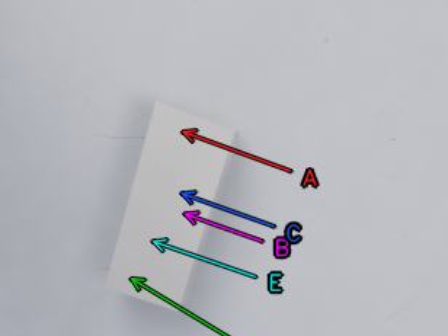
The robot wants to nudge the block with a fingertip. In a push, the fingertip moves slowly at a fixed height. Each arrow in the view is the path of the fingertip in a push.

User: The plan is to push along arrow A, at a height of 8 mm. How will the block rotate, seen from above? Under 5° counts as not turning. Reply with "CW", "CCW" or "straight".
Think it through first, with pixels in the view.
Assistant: The push goes from [290, 171] to [183, 131].
In the view, it goes mostly left.
The center of mass is at [173, 208].
The push's line passes above the center of mass.
Pushing left, above the center of mass, turns it counterclockwise.
Answer: CCW
